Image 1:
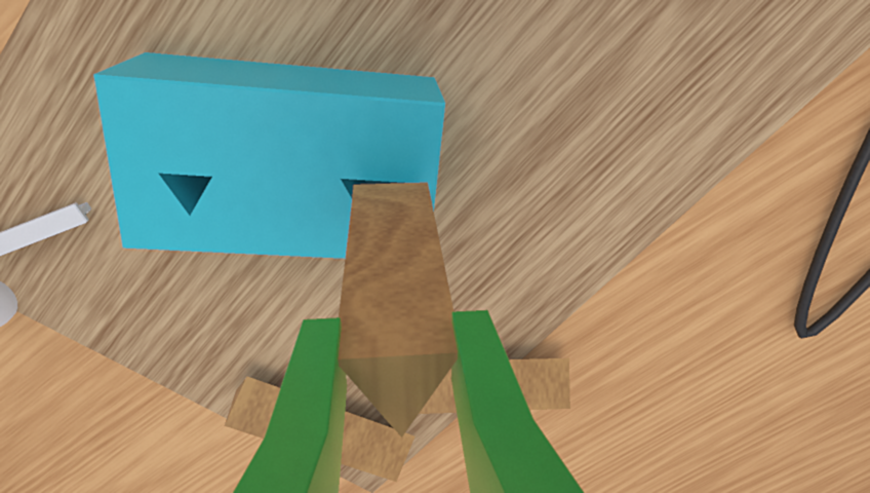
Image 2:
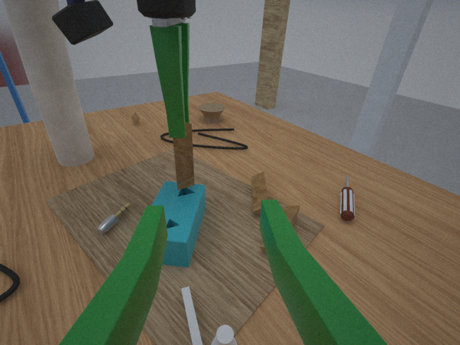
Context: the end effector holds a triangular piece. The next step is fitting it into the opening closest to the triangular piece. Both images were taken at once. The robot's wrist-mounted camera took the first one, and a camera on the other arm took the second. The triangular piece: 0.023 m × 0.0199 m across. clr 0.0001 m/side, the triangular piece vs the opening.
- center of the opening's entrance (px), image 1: (375, 200)
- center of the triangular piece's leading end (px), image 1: (391, 203)
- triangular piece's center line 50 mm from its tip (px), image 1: (395, 285)
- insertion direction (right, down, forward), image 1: [-0.08, -0.46, 0.88]
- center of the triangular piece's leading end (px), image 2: (184, 185)
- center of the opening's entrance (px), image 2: (185, 191)
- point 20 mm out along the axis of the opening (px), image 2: (184, 178)
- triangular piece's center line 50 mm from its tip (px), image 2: (181, 151)
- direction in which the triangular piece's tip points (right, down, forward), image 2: [-0.04, 0.84, 0.55]
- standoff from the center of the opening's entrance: 0.67 cm
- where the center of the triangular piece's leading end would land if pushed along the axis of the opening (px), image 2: (184, 189)
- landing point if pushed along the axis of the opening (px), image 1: (391, 195)
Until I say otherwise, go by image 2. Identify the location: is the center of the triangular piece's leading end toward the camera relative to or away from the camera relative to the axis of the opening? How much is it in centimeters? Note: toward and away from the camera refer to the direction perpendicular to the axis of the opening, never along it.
away, 0.54 cm
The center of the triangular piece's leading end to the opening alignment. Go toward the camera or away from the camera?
toward
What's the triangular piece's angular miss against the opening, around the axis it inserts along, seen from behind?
6 degrees counterclockwise
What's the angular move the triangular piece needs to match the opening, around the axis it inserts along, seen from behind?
6 degrees clockwise
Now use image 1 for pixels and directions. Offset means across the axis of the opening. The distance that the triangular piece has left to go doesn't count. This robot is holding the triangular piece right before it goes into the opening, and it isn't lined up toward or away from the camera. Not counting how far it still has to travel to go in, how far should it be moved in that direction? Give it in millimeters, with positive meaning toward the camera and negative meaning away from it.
-1.7 mm
